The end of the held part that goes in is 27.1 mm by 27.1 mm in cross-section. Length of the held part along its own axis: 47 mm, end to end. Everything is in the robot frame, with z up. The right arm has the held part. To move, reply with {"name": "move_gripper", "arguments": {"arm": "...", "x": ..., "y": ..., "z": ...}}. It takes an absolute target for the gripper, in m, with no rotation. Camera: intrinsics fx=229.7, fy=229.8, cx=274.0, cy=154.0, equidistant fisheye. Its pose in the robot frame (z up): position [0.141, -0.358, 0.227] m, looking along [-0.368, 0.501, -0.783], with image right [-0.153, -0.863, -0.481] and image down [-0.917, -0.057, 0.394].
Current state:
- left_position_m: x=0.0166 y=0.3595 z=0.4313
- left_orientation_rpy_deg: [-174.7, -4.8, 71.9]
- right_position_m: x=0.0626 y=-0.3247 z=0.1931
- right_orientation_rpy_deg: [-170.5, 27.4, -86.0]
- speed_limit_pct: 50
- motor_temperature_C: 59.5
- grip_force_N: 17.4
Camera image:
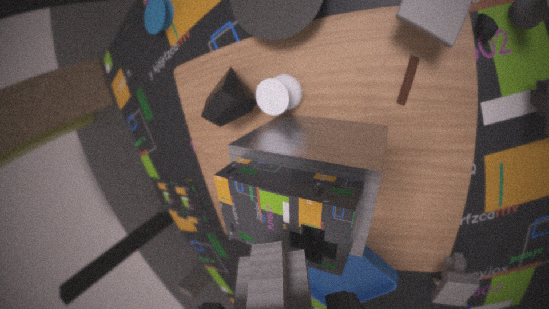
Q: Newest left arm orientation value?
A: [-174.7, -4.8, 71.9]
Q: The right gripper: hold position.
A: {"name": "move_gripper", "arguments": {"arm": "right", "x": 0.0626, "y": -0.3247, "z": 0.1931}}
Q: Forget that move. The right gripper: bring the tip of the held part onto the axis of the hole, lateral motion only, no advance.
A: {"name": "move_gripper", "arguments": {"arm": "right", "x": 0.0453, "y": -0.3290, "z": 0.1931}}
